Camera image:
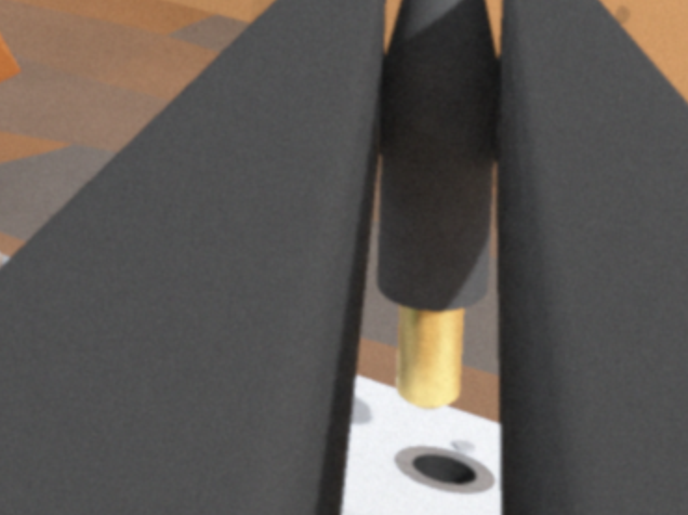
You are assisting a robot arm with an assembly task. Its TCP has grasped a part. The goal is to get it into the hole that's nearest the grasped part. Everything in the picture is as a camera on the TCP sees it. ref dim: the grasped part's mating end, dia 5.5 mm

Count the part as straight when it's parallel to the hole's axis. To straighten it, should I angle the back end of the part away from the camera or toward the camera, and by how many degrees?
Away from the camera, 11 degrees
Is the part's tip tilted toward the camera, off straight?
No.
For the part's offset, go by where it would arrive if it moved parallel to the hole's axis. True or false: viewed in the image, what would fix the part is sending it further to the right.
True
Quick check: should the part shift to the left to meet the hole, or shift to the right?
It should shift to the right.
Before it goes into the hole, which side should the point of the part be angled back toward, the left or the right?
It should be angled back toward the left.
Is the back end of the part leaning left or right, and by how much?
Left, 9°
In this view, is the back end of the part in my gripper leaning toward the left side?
Yes
